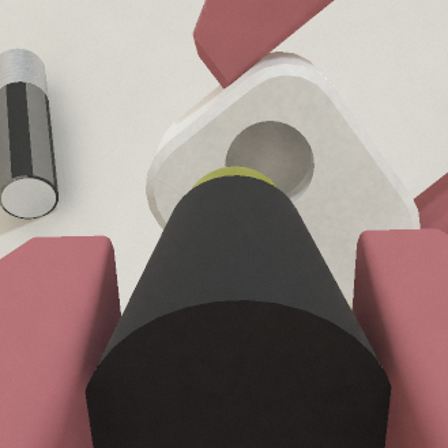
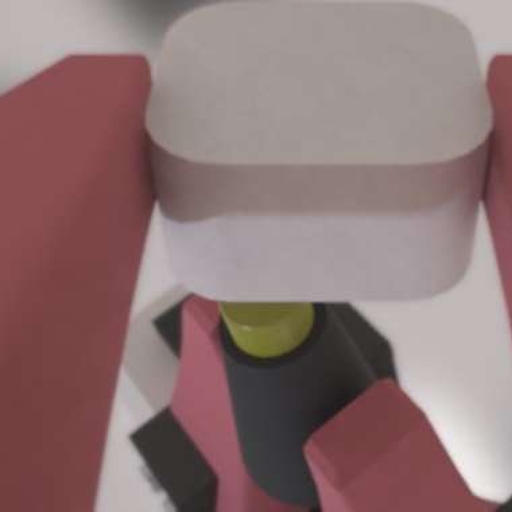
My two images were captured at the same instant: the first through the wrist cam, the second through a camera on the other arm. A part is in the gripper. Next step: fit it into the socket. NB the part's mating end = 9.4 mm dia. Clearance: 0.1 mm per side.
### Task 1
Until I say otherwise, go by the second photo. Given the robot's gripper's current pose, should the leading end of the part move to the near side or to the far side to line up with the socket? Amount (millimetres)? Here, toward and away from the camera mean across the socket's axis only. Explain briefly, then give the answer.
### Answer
Tip at (260, 291), socket at (265, 225)
Gap along the axis ≈ 13.3 mm
Pushed straight in, it lands at (255, 198)
Its miss has a component of 28.3 px to the far side
Scale that way ≈ 7.16 px/mm
Offset = 28.3 / 7.16 = 4.0 mm
Answer: 4.0 mm to the near side
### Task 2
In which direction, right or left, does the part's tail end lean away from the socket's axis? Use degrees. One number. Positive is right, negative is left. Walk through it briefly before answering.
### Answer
Tip at (260, 291)
30 mm back along its center line: (313, 421)
If it were straight, that would be at (270, 451)
The difference has a component of 44.7 px right
At about 7.79 px/mm, that's 44.7 / 7.79 = 5.7 mm
Its tail end leans asin(5.7 / 30) = 11° that way, so its tip points left
Answer: +11
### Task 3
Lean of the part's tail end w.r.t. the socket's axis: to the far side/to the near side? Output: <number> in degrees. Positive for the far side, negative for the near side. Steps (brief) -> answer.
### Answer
Tip at (260, 291)
30 mm back along its center line: (313, 421)
If it were straight, that would be at (270, 451)
The difference has a component of 23.0 px to the far side
At about 6.81 px/mm, that's 23.0 / 6.81 = 3.4 mm
Its tail end leans asin(3.4 / 30) = 7° that way, so its tip points to the near side
Answer: +7
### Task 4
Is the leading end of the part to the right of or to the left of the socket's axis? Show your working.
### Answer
Tip at (260, 291), socket at (265, 225)
Gap along the axis ≈ 13.3 mm
Pushed straight in, it lands at (255, 198)
Its miss has a component of 8.7 px left
Scale that way ≈ 10.56 px/mm
Offset = 8.7 / 10.56 = 0.8 mm
Answer: Left
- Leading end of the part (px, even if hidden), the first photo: (234, 210)
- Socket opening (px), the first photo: (269, 166)
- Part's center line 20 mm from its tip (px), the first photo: (236, 330)
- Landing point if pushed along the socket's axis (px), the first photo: (234, 179)
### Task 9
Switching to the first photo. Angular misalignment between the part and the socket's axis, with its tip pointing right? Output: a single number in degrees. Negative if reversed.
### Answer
-1
